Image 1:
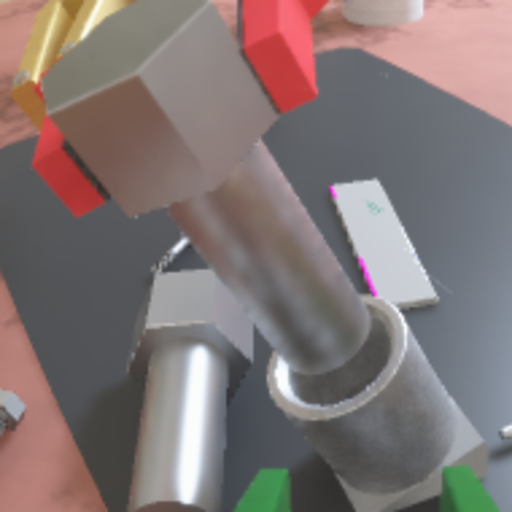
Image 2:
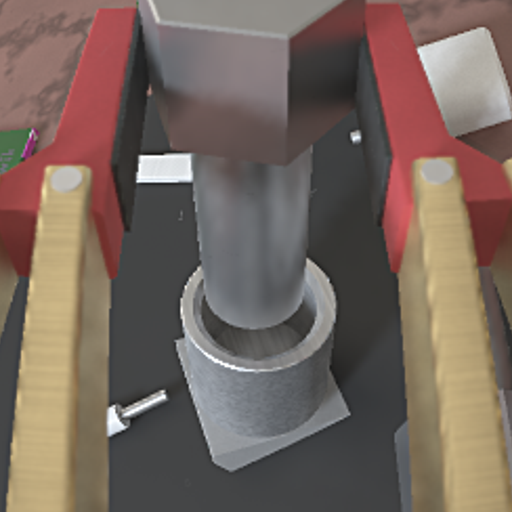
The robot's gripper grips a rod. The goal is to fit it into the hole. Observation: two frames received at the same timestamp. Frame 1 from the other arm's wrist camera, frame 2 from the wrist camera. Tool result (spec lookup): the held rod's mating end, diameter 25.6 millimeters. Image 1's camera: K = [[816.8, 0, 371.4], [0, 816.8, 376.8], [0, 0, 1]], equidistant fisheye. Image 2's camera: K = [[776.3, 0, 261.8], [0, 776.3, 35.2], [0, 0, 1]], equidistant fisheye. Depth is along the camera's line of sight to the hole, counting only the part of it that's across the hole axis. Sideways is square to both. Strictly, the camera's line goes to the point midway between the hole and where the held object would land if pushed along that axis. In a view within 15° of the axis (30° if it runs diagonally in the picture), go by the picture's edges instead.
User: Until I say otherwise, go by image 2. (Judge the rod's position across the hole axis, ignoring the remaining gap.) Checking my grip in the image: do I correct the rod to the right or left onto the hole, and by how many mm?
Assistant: Right, 1.0 mm
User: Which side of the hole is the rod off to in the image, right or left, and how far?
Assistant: Left, 1.0 mm
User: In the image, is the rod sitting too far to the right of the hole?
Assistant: No
